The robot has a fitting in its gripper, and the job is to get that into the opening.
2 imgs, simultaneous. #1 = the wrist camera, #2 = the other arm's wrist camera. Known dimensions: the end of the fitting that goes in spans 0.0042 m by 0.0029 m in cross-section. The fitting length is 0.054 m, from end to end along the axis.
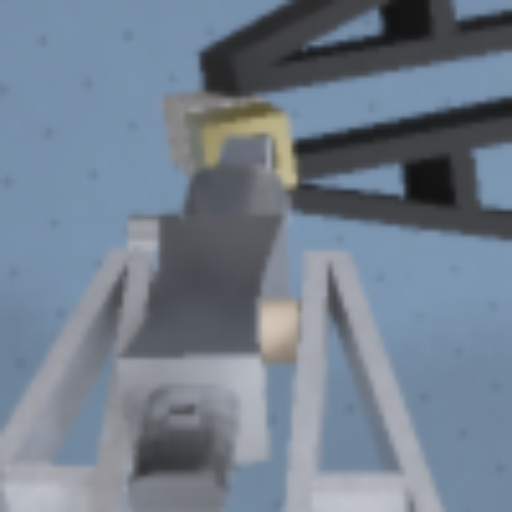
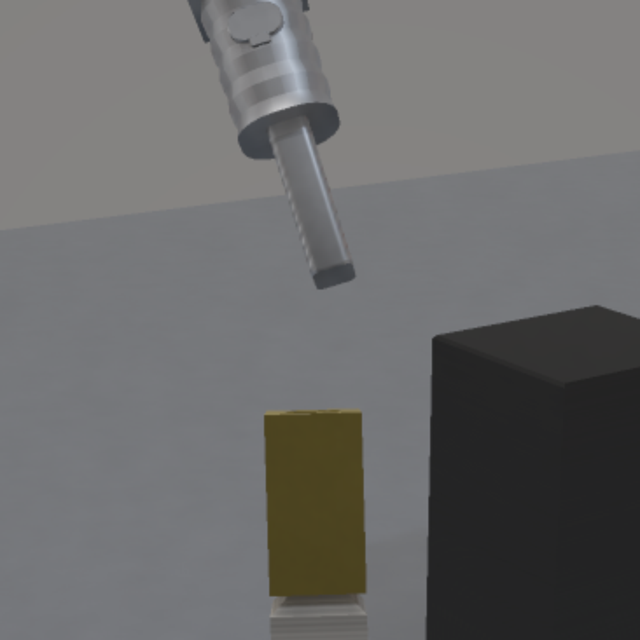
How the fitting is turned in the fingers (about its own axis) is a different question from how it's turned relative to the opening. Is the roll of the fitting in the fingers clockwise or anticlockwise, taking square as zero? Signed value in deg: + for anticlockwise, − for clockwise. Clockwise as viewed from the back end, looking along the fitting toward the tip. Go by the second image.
+3

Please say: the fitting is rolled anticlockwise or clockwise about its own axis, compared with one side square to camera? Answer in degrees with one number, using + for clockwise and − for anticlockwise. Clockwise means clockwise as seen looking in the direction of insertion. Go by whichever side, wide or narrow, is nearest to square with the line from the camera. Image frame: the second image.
0

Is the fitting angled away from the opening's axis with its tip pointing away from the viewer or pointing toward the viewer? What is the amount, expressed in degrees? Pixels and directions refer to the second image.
16° toward

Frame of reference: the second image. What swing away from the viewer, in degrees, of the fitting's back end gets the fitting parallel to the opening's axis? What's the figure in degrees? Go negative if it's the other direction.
-16

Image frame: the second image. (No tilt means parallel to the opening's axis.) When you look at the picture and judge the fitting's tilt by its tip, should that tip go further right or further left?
The tip should go further left.

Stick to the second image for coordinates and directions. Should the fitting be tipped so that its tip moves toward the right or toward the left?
Its tip should move toward the left.

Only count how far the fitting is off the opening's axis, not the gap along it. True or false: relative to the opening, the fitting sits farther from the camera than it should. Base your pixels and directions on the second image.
True
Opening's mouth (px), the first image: [249, 156]
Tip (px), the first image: [249, 150]
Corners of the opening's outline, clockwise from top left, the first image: [219, 140], [273, 132], [279, 171], [225, 180]
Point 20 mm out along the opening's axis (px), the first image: [288, 185]
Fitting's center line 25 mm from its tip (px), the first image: [220, 286]
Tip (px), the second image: [334, 276]
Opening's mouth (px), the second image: [312, 411]
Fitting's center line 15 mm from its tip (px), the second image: [273, 79]
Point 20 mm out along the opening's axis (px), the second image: [303, 112]
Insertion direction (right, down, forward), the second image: [0.03, 1.00, 0.06]
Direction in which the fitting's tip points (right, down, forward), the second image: [0.29, 0.94, -0.20]
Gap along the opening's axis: 9 mm
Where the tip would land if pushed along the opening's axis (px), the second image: [338, 410]
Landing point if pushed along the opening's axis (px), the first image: [233, 138]

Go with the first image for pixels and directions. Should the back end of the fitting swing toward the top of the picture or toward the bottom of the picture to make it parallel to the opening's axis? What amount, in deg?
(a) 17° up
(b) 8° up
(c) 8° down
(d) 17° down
a

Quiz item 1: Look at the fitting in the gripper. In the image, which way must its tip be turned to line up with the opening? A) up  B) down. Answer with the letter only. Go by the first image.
B
